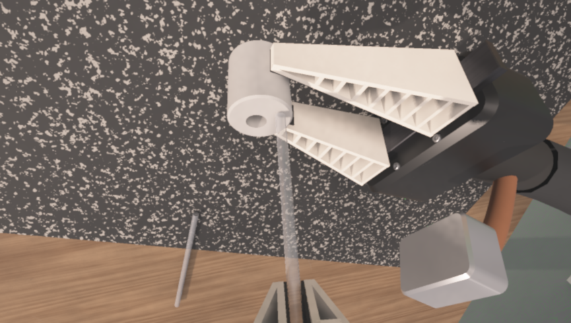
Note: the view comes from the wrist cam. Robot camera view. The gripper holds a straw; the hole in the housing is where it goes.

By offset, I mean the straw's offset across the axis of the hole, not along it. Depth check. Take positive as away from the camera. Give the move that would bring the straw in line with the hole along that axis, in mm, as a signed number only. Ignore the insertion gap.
+4.7

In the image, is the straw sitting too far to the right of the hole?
Yes
